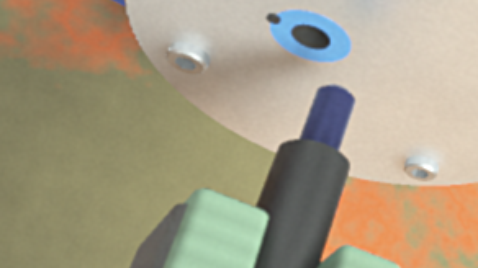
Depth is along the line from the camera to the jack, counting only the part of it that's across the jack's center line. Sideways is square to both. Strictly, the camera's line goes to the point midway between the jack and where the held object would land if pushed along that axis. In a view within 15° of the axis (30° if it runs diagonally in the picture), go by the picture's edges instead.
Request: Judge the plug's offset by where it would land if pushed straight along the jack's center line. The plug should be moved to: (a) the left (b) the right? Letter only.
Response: a
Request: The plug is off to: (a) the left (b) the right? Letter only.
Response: b
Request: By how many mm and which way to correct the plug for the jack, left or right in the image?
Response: 6.0 mm left
